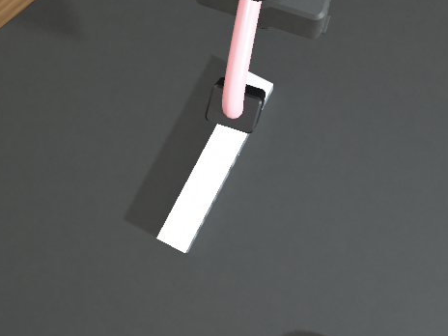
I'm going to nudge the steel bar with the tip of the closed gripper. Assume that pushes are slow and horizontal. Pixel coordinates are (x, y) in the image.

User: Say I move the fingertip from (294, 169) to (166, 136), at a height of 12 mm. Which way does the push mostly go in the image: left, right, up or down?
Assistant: left

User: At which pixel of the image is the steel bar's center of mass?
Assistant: (217, 160)

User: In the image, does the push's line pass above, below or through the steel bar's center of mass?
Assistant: Above it

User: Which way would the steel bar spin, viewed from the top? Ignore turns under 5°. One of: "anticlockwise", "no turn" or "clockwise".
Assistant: anticlockwise
